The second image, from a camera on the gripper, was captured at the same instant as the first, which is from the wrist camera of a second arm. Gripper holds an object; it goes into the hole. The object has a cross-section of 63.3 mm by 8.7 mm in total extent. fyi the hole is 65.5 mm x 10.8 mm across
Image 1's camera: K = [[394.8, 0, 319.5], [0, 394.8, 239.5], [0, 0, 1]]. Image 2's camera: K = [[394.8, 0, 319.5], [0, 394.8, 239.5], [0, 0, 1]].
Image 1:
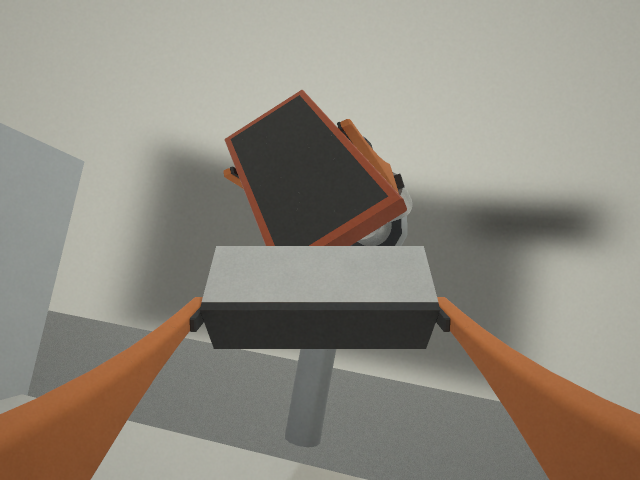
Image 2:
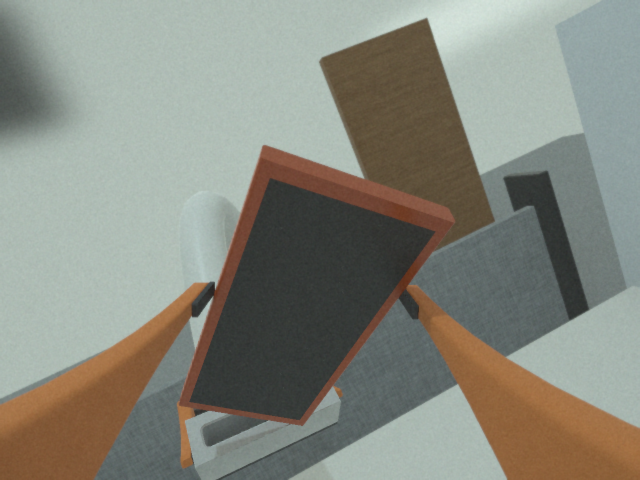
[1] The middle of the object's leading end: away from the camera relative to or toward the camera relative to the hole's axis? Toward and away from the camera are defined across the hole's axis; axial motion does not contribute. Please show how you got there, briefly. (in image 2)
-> Image 2: tip at [244, 407], hole at [264, 410]
Image 1: tip at [342, 242], hole at [320, 266]
Let g be the gap along the axis, d the offset away from image 2's camera, and s the offset to the right in image 2
s ≈ -9.6 mm
In image 2 it looks 3.2 mm out along the axis: 0.41 g + 0.91 d + 0.05 s = 3.2
In image 1 it looks 10.4 mm out along the axis: 0.75 g + 0.65 d - 0.1 s = 10.4
Solving: g = 14.9 mm, d = -2.7 mm
Final answer: Toward
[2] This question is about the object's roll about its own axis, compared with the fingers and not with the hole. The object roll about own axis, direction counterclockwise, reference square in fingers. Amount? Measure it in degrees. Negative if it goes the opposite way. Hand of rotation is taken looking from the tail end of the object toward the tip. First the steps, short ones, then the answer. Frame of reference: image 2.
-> Across its tip, its midline runs from [180, 397] to [304, 417]
Square in the fingers, that would run from [180, 396] to [304, 418]
So it's rolled about 1° counterclockwise
Final answer: 1
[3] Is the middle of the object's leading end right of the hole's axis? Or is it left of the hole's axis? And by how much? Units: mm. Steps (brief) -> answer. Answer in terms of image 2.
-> Tip at [244, 407], hole at [264, 410]
Gap along the axis ≈ 14.9 mm
Pushed straight in, it lands at [247, 420]
Its miss has a component of 18.7 px left
Scale that way ≈ 1.95 px/mm
Offset = 18.7 / 1.95 = 9.6 mm
Final answer: Left, 9.6 mm
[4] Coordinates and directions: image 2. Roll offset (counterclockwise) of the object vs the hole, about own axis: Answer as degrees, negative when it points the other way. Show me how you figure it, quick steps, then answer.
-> Across its tip, its midline runs from [180, 397] to [304, 417]
Matched to the hole, that would run from [179, 425] to [299, 393]
So it's rolled about 25° clockwise
Final answer: -25
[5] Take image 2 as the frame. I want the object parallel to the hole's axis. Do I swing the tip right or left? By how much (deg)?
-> Right, 20 deg
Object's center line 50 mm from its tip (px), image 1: [306, 184]
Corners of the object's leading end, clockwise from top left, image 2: [182, 388], [304, 409], [304, 426], [177, 405]
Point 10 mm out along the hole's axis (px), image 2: [263, 402]
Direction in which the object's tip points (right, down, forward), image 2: [-0.37, 0.73, 0.57]
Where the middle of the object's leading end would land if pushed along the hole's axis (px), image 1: [344, 268]
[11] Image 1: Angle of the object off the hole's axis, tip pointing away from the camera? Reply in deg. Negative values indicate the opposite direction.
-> -4
